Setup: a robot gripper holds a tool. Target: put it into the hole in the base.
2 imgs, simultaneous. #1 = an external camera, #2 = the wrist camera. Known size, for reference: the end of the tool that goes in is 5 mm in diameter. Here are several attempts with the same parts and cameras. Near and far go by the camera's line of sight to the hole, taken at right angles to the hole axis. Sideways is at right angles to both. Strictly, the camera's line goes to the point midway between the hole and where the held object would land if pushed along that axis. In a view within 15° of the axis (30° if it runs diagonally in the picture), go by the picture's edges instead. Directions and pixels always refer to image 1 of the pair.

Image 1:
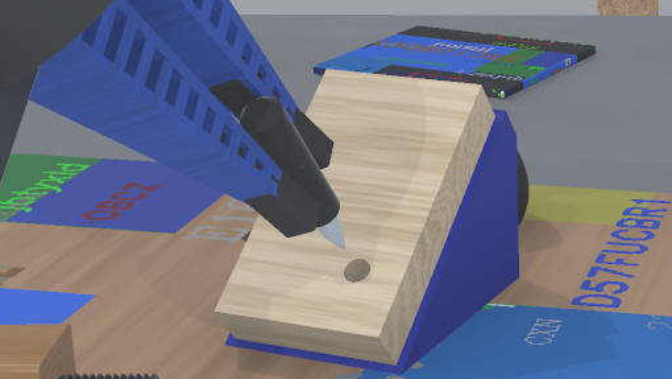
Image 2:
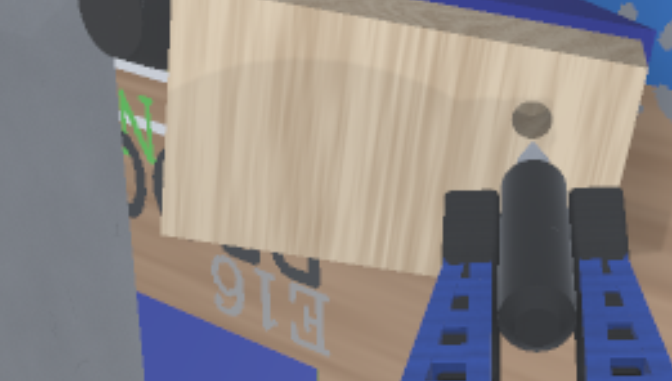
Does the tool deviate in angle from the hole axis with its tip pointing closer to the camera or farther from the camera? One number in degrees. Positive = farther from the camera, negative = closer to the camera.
0

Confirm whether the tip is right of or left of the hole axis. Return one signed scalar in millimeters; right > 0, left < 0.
0

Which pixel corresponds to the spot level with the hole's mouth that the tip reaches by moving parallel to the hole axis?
(357, 270)

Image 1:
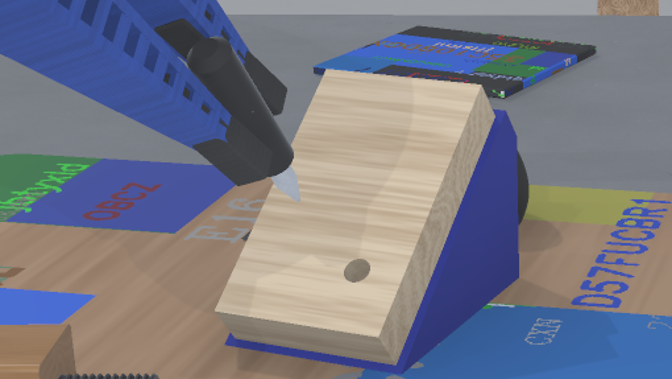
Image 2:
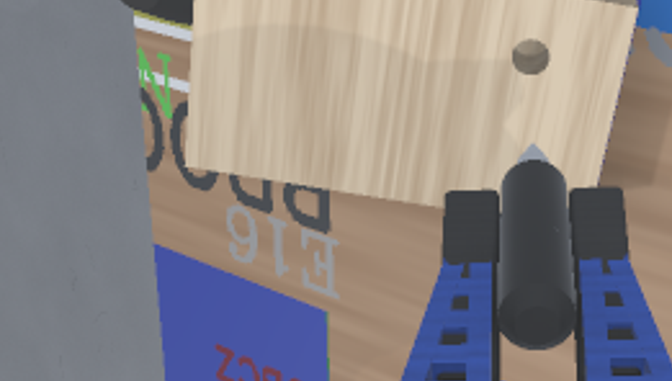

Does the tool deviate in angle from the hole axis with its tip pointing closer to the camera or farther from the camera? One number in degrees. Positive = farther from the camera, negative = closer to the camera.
0

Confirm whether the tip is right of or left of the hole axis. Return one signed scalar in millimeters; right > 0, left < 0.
-3

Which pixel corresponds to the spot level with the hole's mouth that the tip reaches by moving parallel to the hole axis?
(342, 271)

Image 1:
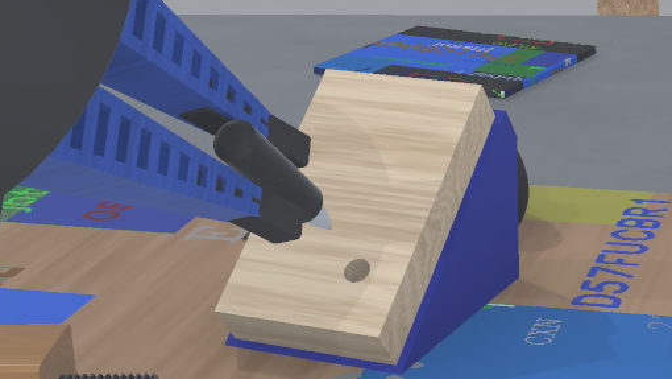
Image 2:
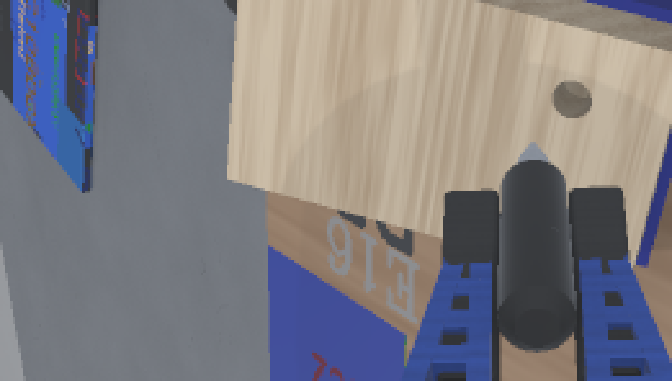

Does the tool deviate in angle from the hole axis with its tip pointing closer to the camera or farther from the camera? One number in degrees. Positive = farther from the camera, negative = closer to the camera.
10

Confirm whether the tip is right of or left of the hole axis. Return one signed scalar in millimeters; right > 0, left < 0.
0

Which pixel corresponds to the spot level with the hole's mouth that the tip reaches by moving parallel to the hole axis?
(348, 257)

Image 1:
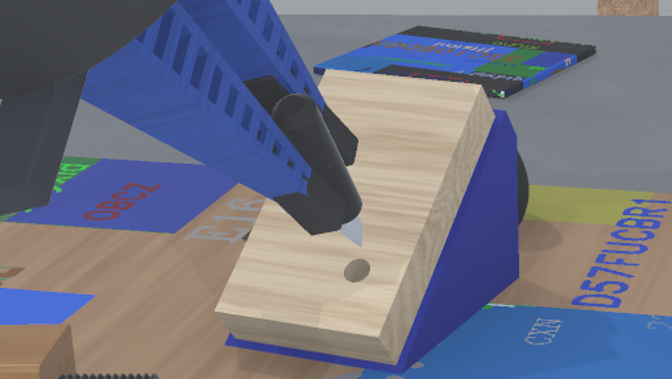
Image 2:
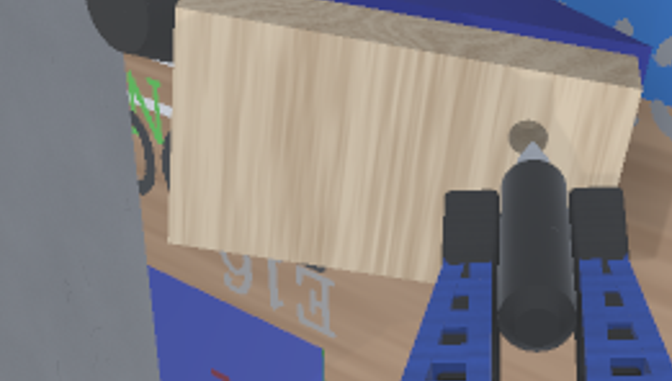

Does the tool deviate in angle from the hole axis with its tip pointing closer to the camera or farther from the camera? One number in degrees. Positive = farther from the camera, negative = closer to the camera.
3

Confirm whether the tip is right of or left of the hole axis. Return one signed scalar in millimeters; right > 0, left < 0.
4

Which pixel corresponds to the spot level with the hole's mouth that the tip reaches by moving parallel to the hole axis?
(376, 272)
